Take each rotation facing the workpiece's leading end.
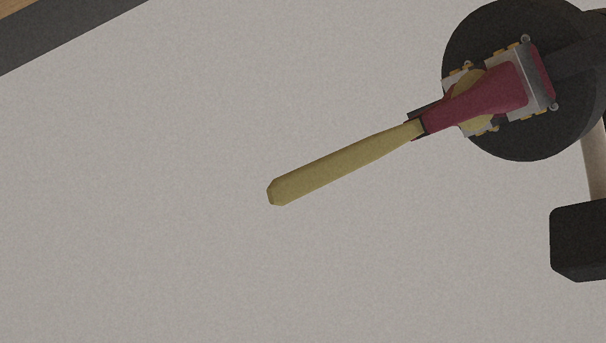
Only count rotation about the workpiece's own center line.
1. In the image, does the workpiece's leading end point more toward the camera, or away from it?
Toward

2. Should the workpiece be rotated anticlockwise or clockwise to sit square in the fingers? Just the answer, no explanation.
Anticlockwise

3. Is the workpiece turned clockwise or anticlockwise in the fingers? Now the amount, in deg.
Clockwise, 14°
